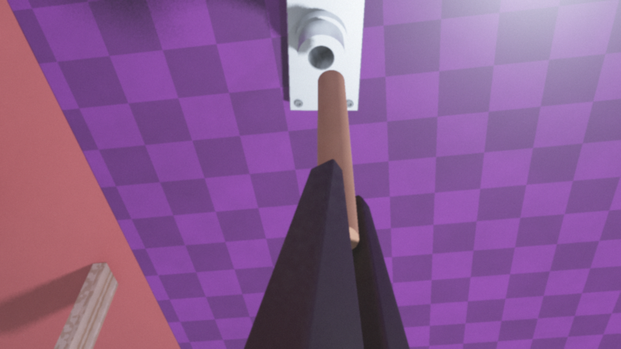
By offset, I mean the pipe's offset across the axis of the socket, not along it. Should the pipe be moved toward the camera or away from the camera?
away from the camera

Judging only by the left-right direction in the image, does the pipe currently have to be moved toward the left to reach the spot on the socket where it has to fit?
Yes
